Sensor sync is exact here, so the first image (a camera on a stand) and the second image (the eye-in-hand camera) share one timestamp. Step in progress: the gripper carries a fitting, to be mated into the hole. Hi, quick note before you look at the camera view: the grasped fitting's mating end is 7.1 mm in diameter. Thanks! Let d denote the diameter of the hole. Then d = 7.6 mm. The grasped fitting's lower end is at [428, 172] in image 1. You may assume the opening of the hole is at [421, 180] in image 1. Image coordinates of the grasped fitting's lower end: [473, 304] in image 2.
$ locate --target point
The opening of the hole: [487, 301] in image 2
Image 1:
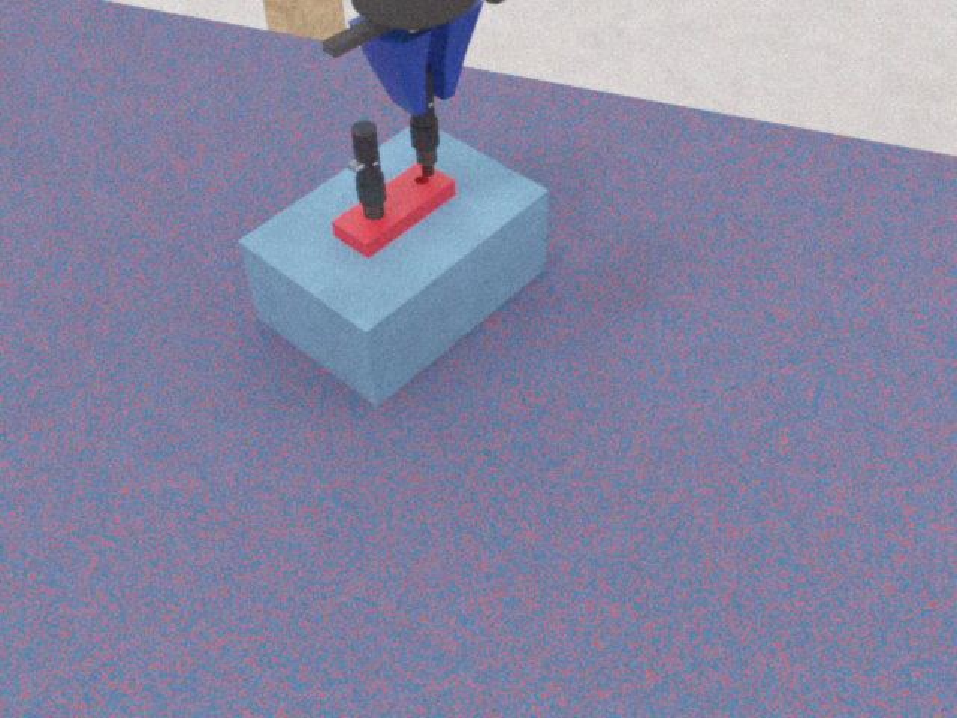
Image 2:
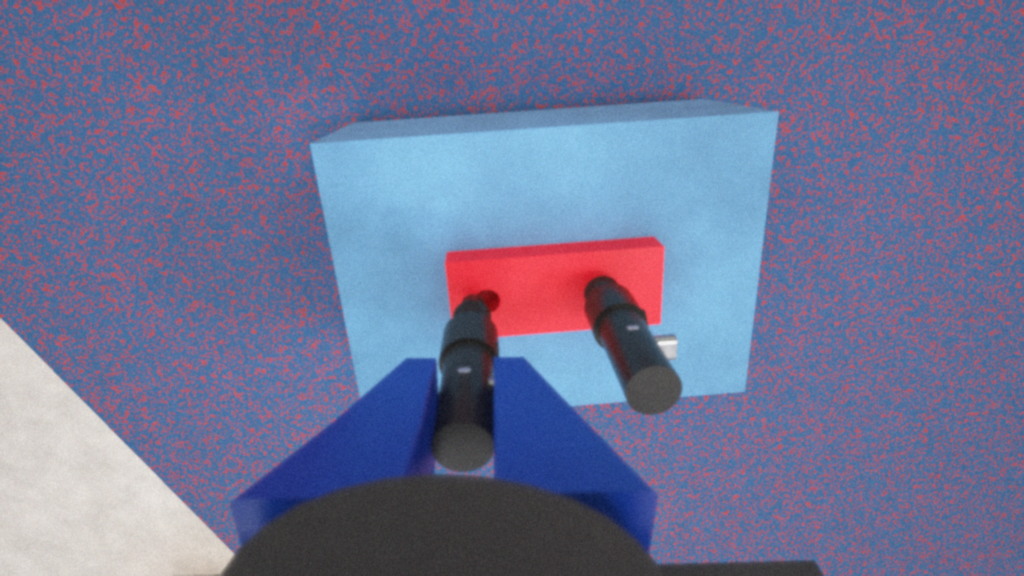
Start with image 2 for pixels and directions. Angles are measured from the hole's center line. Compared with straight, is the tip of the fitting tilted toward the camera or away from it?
The tip is tilted 3° toward the camera.
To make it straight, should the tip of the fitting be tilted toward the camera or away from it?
The tip should be tilted 3° away from the camera.
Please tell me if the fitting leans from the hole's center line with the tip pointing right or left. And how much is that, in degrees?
right, 1 degree
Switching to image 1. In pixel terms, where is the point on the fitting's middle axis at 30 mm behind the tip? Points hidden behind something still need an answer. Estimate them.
[424, 125]
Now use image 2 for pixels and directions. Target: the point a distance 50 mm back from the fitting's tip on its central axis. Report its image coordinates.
[465, 407]
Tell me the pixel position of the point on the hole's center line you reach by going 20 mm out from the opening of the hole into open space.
[488, 331]
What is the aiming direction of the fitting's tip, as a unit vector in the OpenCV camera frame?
[-0.03, -0.42, 0.91]
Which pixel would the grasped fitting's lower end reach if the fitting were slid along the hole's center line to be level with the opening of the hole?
[473, 300]
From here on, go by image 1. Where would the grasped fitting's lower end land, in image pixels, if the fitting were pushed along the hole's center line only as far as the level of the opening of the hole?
[428, 176]
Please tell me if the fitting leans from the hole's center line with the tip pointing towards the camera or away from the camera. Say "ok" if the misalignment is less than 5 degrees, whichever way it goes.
ok
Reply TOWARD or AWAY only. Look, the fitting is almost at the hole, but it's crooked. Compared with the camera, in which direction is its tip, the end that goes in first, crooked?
TOWARD
